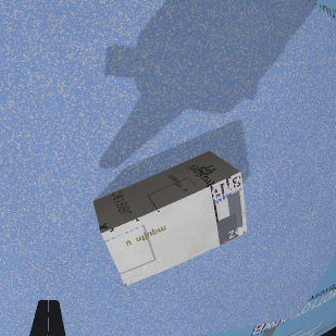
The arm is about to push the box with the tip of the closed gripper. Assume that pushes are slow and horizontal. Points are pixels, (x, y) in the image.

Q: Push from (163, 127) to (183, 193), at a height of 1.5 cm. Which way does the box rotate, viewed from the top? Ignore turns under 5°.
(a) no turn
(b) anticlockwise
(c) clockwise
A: c
